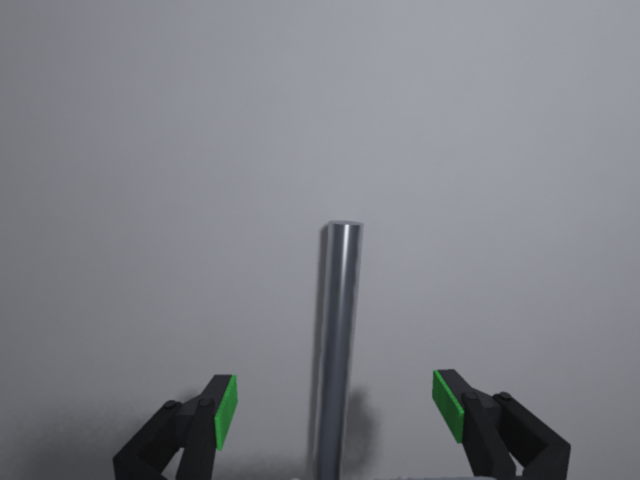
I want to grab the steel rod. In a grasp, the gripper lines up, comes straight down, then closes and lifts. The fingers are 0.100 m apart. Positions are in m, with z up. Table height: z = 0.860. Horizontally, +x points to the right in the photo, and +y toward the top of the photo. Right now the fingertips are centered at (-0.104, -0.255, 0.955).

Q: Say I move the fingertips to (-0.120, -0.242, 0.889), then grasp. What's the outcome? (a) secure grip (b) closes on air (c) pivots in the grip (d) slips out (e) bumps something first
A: b
